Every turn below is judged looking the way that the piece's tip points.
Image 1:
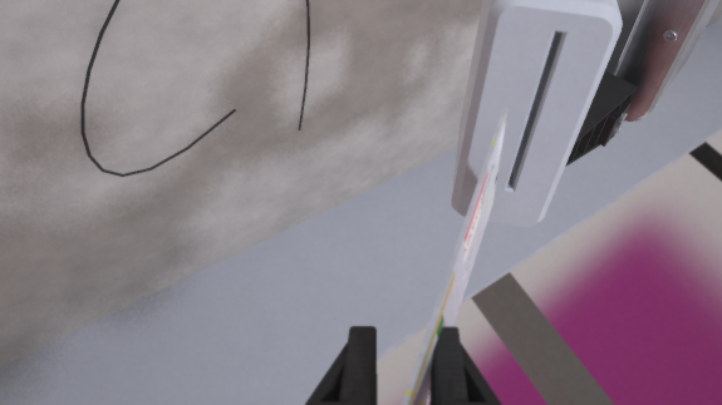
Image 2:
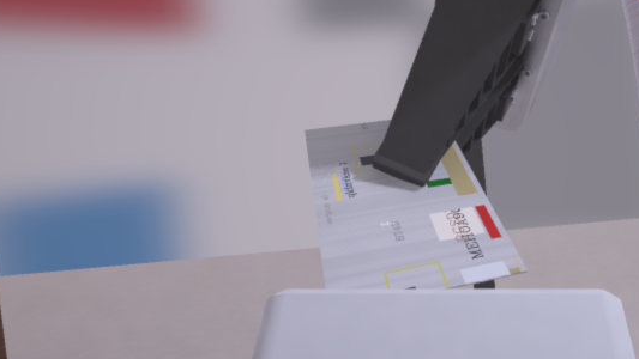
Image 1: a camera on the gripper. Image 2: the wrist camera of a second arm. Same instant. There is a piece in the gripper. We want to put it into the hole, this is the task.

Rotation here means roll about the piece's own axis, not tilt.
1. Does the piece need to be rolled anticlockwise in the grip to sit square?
No
